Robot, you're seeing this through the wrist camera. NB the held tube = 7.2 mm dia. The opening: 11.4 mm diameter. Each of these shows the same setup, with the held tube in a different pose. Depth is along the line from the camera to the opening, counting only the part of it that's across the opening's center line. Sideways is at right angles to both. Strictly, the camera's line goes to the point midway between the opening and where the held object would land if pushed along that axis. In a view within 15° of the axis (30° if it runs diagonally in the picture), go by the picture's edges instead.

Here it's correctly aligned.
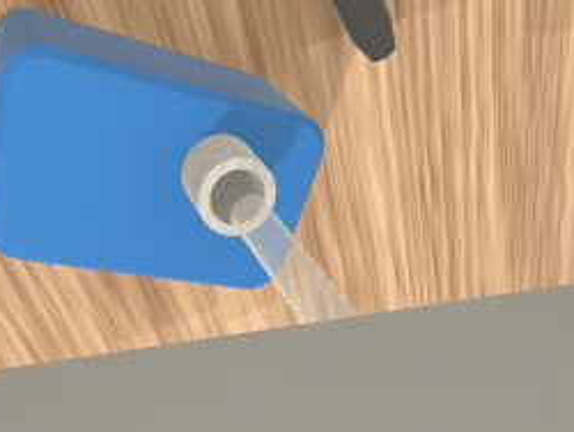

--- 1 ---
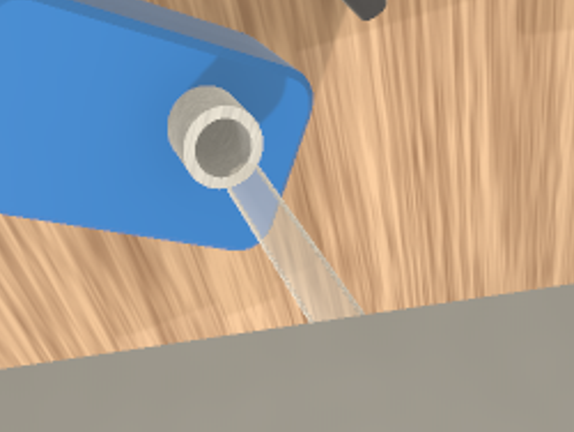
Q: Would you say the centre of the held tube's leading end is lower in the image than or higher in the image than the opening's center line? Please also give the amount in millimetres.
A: lower, 1.9 mm
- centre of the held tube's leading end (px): (245, 181)
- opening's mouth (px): (223, 148)
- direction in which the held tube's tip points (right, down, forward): [-0.34, -0.68, 0.64]
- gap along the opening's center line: 11.8 mm

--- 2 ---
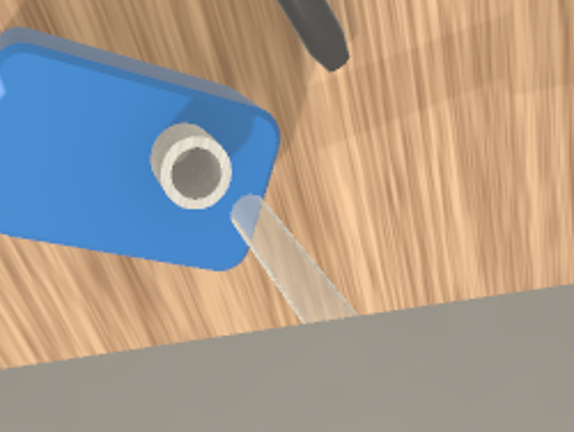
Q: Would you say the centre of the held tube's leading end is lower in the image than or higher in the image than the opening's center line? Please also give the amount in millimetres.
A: higher, 0.6 mm
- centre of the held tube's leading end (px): (249, 212)
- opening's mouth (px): (196, 174)
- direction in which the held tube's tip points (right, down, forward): [-0.34, -0.61, 0.72]
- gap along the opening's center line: 29.4 mm

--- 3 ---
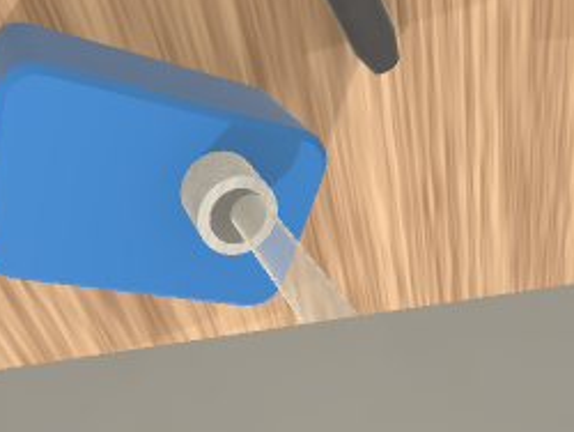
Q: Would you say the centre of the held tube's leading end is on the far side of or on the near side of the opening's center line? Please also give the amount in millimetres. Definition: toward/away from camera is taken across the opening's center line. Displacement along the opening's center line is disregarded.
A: near side, 0.4 mm
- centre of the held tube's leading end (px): (249, 212)
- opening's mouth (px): (238, 216)
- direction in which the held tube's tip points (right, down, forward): [-0.34, -0.61, 0.72]
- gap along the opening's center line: 1.9 mm

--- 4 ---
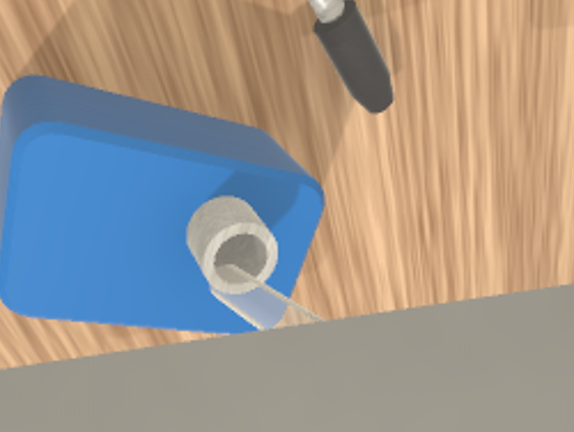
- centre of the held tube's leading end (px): (226, 282)
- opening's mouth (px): (241, 259)
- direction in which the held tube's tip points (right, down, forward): [-0.43, -0.38, 0.82]
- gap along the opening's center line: 5.3 mm

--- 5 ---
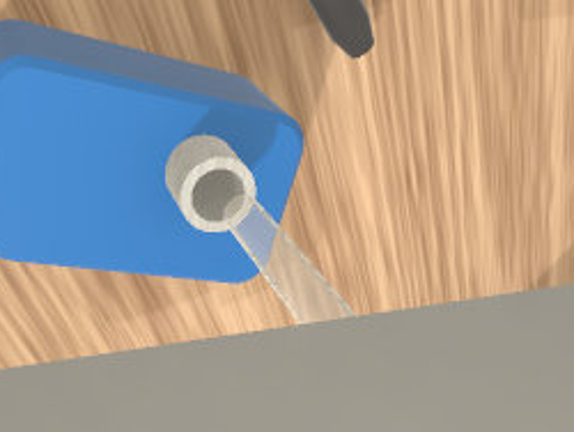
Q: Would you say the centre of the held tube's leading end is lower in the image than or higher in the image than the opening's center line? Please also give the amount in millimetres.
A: higher, 2.2 mm
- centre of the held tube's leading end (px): (241, 213)
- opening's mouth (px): (218, 196)
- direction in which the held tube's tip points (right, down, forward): [-0.36, -0.60, 0.71]
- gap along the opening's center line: 13.2 mm

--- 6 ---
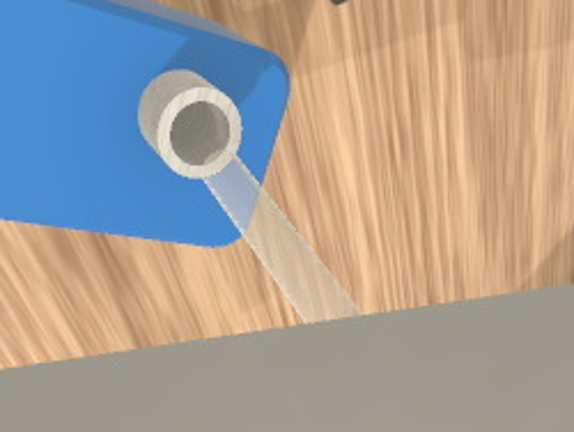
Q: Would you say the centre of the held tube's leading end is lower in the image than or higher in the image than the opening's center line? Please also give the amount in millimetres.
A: lower, 3.7 mm
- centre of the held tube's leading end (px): (220, 168)
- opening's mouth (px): (200, 134)
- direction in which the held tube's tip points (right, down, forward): [-0.43, -0.70, 0.57]
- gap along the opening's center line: 7.8 mm

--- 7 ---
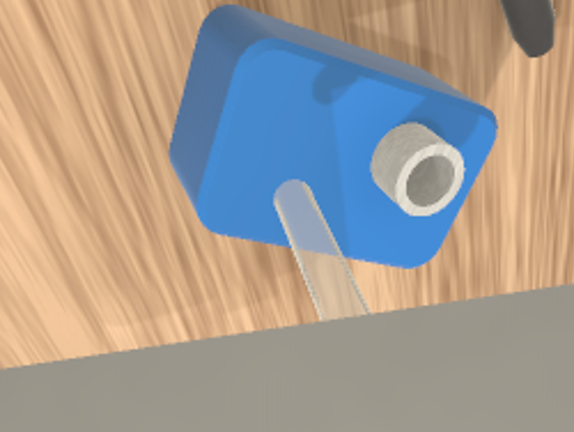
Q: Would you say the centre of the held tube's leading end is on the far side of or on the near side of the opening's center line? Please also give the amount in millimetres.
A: near side, 27.3 mm
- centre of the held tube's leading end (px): (292, 197)
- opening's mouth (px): (430, 181)
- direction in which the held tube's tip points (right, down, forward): [-0.17, -0.66, 0.73]
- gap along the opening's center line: 8.0 mm
